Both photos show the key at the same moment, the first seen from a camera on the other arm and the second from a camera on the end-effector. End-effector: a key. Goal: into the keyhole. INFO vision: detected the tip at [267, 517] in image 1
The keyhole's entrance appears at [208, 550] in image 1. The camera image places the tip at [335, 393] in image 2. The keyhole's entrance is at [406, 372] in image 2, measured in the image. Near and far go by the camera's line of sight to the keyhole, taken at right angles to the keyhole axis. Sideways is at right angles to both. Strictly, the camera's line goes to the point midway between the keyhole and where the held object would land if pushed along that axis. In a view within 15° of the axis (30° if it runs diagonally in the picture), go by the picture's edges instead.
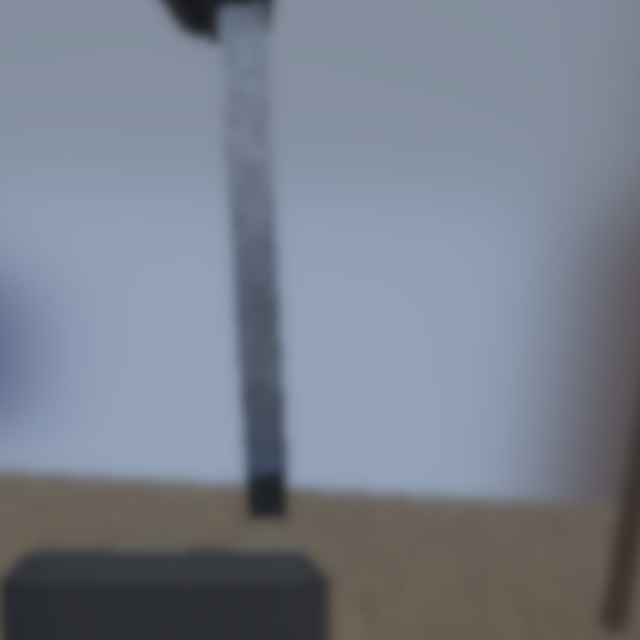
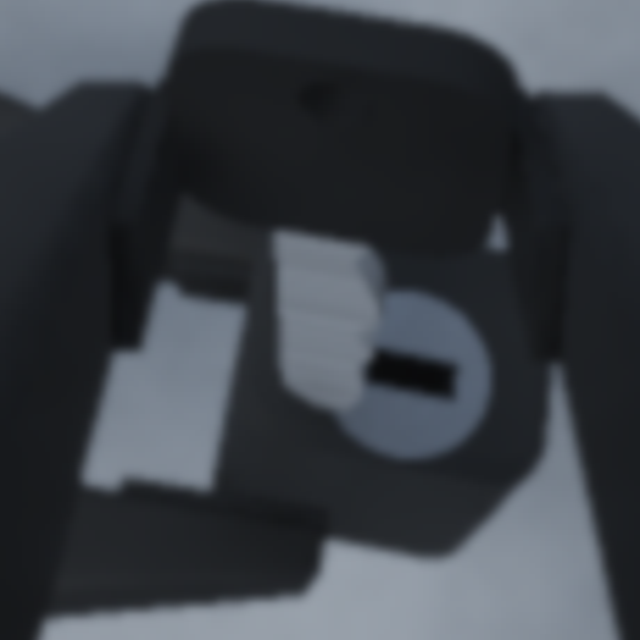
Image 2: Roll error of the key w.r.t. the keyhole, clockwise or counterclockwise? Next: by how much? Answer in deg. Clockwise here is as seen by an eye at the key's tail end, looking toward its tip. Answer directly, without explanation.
2° clockwise
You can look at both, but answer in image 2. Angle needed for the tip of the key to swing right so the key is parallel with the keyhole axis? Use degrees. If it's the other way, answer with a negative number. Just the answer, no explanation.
-8
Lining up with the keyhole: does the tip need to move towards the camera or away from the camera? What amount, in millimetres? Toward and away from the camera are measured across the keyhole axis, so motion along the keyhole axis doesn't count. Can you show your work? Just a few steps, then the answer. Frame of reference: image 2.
Image 2: tip at [335, 393], keyhole at [406, 372]
Image 1: tip at [267, 517], keyhole at [208, 550]
Let g be the gap along the axis, d the offset away from image 2's camera, and s the offset to the right in image 2
s ≈ -4.3 mm
In image 2 it looks -4.0 mm out along the axis: 0.34 g + 0.94 d + 0.05 s = -4.0
In image 1 it looks 2.0 mm out along the axis: 1.0 g + 0.02 s = 2.0
Solving: g = 2.1 mm, d = -4.8 mm
Answer: 4.8 mm away
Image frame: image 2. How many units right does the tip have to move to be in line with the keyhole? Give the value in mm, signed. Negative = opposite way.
4.3
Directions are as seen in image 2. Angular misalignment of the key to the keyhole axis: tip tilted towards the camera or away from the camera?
Towards
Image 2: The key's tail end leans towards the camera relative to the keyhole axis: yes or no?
No
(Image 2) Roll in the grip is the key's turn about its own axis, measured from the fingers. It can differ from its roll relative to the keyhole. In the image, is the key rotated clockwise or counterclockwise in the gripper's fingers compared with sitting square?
clockwise
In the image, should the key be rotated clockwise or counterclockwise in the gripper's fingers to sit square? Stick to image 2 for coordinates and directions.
counterclockwise
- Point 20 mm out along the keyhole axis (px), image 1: [210, 235]
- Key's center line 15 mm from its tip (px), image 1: [253, 261]
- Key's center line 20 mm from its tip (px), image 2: [337, 273]
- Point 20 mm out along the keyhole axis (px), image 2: [453, 281]
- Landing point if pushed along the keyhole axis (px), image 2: [331, 401]
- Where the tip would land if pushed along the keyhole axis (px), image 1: [267, 552]
